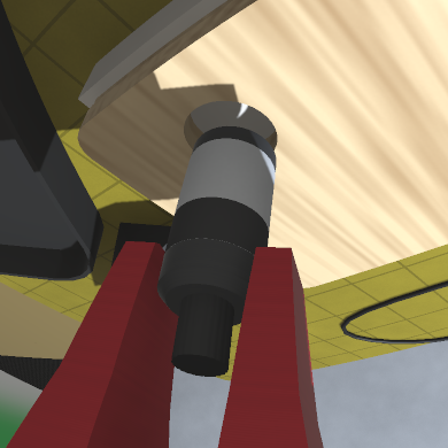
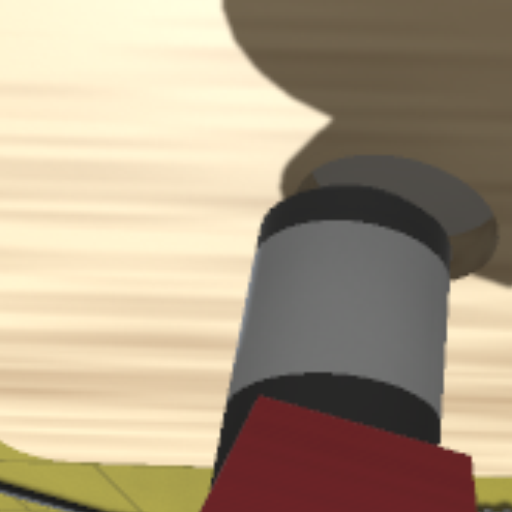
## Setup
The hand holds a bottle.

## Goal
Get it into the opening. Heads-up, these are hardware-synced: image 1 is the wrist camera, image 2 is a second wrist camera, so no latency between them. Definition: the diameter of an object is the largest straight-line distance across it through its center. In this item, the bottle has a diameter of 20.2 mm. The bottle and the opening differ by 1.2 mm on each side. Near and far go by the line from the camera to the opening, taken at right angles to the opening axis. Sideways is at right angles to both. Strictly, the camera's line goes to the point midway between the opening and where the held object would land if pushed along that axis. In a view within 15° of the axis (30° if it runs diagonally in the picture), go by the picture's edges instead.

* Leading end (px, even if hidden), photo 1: (235, 153)
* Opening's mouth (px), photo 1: (230, 136)
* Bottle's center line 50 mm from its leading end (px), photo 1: (202, 347)
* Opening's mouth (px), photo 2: (398, 225)
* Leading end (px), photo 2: (359, 230)
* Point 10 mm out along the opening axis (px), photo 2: (381, 296)
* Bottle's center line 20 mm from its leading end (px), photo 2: (339, 392)
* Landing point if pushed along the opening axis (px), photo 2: (362, 216)
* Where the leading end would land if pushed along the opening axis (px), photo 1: (236, 146)

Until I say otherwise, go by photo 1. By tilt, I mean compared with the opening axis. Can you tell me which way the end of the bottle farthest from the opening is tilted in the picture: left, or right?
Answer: Left

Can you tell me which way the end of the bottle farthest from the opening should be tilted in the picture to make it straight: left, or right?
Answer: Right

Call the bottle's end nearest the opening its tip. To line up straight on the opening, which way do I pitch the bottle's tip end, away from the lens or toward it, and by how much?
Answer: Toward the lens, 5°

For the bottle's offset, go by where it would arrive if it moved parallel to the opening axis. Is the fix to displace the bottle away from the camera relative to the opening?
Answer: No

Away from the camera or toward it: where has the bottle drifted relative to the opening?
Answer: Away from it

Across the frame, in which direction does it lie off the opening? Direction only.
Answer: right

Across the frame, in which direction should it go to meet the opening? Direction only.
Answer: left

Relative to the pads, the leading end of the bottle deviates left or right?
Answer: Left
